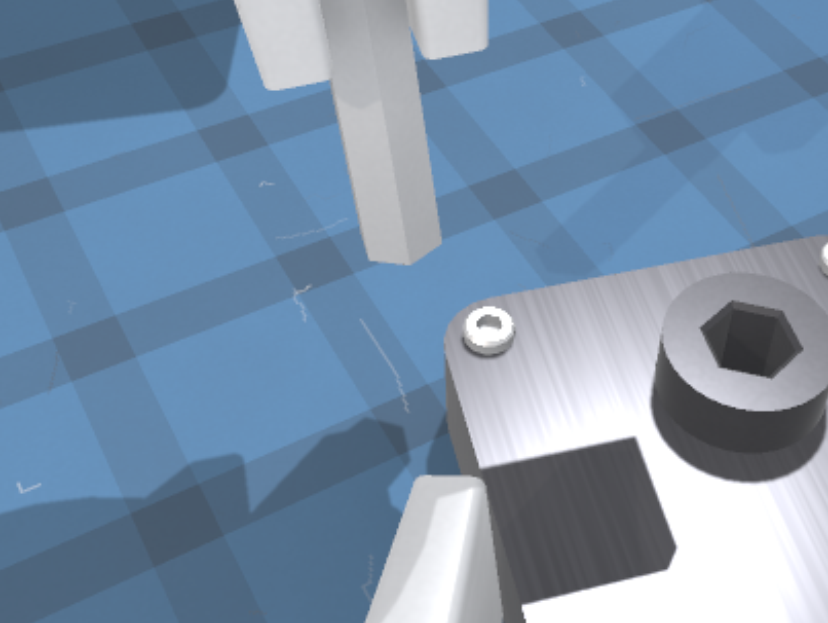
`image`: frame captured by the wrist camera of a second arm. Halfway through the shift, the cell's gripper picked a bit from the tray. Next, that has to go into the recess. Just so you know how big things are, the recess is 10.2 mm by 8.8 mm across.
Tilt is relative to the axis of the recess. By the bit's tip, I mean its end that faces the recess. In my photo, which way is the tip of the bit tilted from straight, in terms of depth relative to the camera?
Toward the camera
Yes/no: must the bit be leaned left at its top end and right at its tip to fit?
no
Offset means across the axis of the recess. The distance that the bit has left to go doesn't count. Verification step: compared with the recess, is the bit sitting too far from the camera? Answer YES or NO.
YES
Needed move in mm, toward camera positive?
8.6 mm
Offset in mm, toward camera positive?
-8.6 mm
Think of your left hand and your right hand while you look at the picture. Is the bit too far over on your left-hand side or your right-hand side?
It's too far over on the left-hand side.
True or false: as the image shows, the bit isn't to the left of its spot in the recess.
False
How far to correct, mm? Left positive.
-39.6 mm
